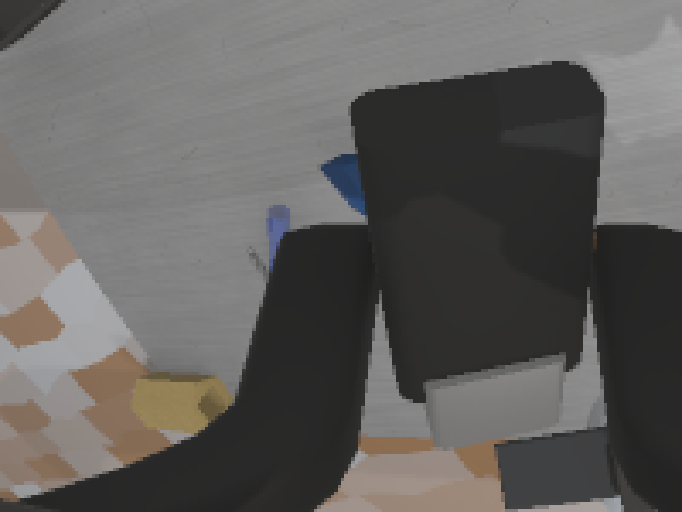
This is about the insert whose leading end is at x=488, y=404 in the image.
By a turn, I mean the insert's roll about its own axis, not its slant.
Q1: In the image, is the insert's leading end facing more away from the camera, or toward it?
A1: Away
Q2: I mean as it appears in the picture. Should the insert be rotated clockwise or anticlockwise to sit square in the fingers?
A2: Clockwise
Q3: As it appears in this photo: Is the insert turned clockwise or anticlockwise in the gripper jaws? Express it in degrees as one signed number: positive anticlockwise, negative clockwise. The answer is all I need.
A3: 14
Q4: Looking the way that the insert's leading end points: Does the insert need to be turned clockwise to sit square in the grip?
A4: Yes
